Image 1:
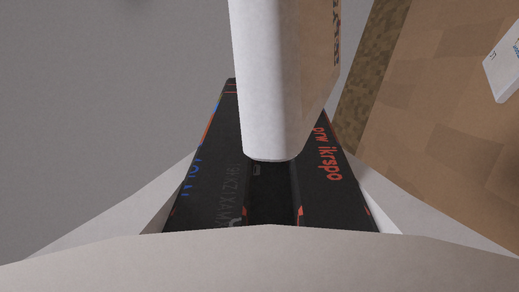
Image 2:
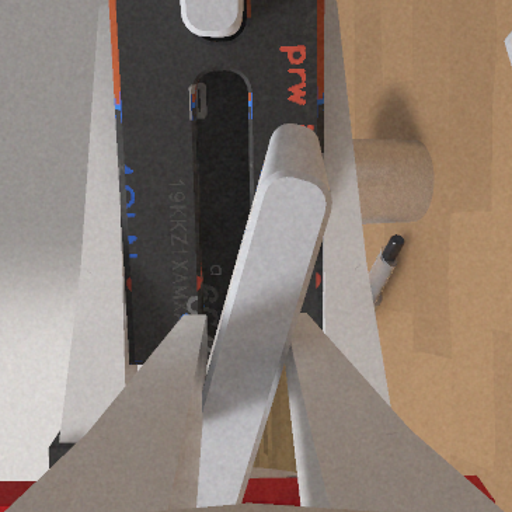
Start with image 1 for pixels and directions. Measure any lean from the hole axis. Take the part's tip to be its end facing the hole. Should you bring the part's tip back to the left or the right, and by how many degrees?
The left, 3°
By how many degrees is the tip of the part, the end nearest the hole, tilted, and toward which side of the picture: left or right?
3° to the right
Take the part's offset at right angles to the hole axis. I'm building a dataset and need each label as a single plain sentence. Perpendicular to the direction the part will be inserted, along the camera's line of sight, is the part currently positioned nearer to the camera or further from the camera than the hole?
It is positioned nearer to the camera.
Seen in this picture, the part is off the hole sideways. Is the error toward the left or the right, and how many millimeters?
Toward the right, 7.6 mm
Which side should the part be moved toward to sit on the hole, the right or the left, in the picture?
left
